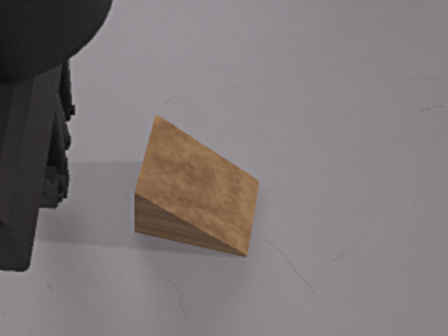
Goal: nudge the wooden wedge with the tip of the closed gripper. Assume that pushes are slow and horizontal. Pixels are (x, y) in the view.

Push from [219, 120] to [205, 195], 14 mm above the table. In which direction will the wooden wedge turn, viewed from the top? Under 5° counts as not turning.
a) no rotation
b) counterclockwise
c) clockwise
c
